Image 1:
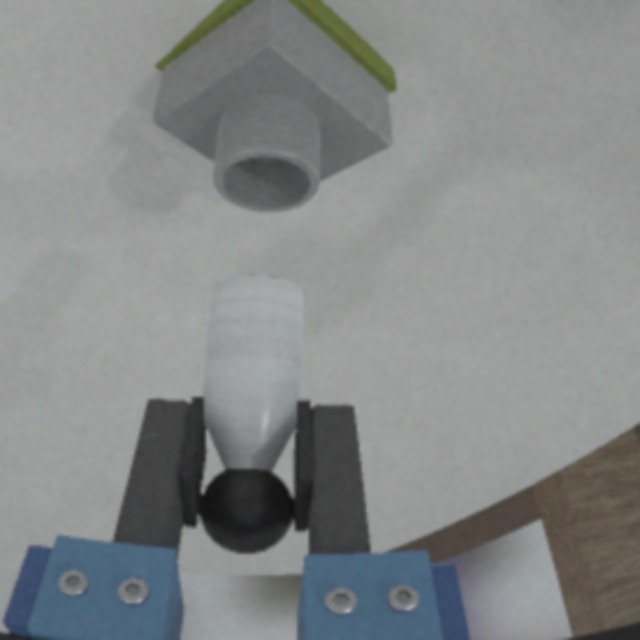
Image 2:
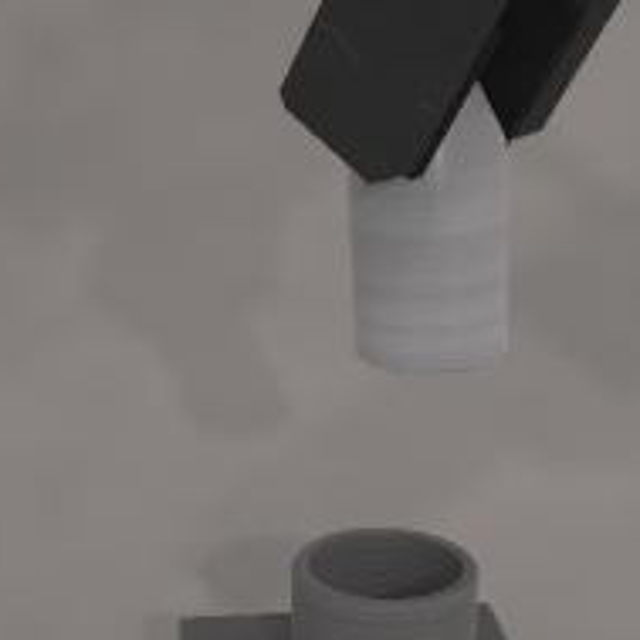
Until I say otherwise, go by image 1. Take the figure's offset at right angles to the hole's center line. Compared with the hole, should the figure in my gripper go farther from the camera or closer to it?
It should go farther from the camera.
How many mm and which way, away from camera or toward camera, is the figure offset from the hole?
4.8 mm toward the camera.
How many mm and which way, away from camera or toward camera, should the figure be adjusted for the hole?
4.8 mm away from the camera.
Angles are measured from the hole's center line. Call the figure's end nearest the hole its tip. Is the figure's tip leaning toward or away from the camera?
It's leaning toward the camera.
